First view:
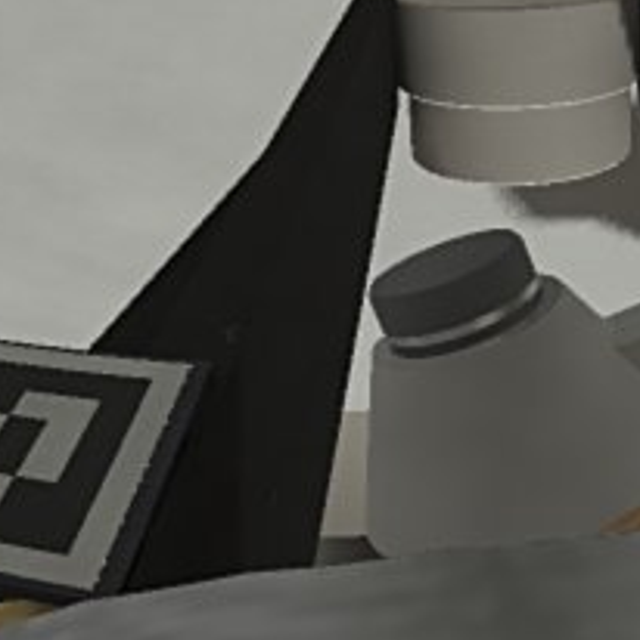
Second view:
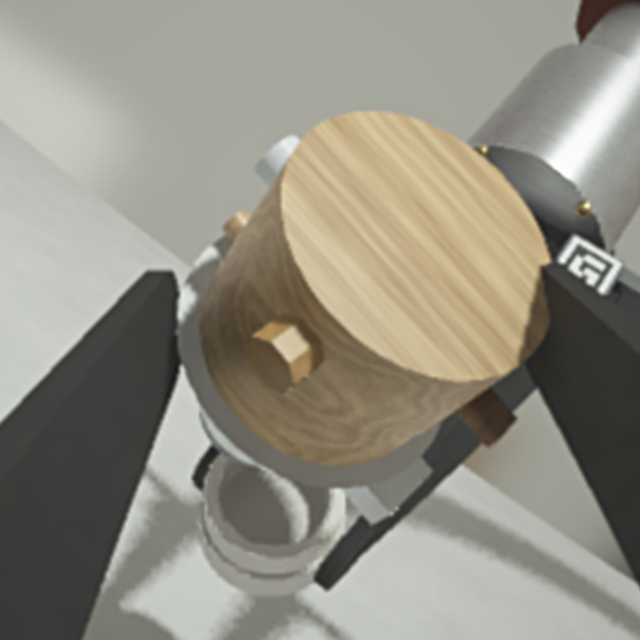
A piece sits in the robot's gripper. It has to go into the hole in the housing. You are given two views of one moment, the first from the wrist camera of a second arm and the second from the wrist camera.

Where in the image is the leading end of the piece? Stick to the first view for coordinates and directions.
x=442, y=261

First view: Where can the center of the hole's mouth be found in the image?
x=521, y=150

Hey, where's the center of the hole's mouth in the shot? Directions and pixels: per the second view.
x=274, y=492

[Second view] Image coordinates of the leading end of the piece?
x=250, y=415

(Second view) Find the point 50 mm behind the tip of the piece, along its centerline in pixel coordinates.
x=355, y=310

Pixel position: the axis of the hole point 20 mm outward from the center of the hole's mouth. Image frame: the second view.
x=280, y=452

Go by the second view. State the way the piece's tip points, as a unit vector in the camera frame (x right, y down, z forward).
[-0.37, 0.57, 0.73]

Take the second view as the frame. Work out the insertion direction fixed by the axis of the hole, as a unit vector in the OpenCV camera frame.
[-0.06, 0.71, 0.70]

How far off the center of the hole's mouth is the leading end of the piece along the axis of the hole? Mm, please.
15.4 mm

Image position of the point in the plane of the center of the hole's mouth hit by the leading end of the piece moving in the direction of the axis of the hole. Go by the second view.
x=248, y=448

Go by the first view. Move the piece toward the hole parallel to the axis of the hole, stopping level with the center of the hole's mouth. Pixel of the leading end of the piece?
x=437, y=163

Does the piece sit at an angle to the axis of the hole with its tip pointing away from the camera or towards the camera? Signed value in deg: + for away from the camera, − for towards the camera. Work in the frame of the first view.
7

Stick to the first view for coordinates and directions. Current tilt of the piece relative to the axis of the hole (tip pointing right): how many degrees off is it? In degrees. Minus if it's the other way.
-19

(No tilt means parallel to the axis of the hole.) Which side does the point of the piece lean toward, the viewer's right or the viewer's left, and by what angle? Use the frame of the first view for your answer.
The viewer's left, 19°

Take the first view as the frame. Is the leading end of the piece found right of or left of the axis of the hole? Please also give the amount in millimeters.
Left, 12.0 mm

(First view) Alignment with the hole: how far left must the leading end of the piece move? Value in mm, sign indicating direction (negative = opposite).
-12.0

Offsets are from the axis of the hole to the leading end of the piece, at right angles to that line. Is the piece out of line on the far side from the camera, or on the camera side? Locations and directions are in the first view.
On the camera side, 4.3 mm.

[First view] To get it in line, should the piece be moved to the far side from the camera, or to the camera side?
To the far side from the camera, 4.3 mm.

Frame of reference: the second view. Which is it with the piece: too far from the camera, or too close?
Too far from the camera, 10.6 mm.
